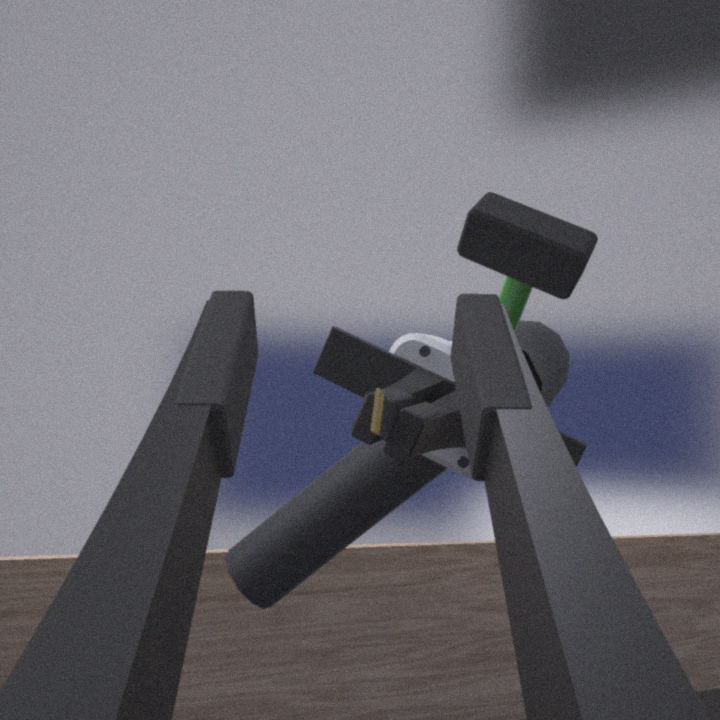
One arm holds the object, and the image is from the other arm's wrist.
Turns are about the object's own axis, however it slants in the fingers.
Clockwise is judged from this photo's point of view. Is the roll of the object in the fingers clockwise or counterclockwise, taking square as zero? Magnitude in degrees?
19.7 degrees counterclockwise
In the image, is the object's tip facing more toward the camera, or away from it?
Toward
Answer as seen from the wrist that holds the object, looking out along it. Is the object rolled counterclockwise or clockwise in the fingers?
Clockwise
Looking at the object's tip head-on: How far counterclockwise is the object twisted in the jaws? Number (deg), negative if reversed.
19.7
